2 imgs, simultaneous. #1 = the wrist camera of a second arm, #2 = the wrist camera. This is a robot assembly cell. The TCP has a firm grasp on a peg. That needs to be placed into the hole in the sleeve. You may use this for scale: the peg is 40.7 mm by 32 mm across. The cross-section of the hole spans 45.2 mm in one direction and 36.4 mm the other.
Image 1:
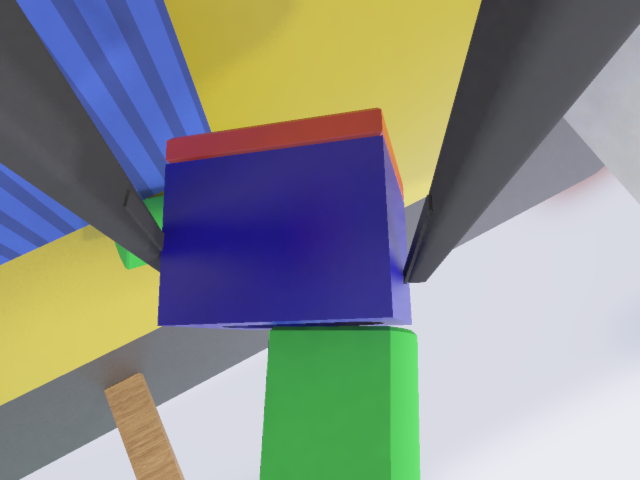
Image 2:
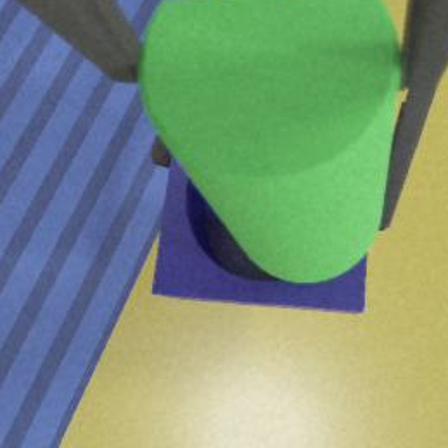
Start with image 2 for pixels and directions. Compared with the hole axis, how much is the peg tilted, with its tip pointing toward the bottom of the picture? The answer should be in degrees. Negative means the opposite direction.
5

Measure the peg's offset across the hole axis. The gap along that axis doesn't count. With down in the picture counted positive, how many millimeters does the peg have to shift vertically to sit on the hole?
-2.9 mm

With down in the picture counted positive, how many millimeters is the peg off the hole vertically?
2.9 mm

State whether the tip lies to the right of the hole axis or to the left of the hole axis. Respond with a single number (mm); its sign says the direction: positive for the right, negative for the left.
10.5

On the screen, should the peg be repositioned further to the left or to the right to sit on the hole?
It should be repositioned further to the left.

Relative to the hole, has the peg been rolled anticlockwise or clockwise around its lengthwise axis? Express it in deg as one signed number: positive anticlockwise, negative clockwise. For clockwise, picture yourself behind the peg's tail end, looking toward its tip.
8

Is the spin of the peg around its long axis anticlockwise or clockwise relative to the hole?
Anticlockwise
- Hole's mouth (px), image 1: (303, 325)
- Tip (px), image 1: (342, 330)
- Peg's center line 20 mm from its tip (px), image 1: (341, 406)
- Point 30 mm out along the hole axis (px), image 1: (305, 439)
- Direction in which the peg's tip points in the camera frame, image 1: [0.04, -0.96, 0.28]
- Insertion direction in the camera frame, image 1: [-0.02, -0.98, 0.21]
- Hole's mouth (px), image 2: (268, 195)
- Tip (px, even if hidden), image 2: (306, 205)
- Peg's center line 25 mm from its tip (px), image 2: (300, 182)
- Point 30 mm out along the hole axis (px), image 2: (259, 176)
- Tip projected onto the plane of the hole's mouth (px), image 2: (306, 206)
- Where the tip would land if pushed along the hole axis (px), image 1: (342, 324)

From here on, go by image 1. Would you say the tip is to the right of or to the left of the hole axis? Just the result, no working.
Right

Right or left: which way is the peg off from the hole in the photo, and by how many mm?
Right, 10.9 mm
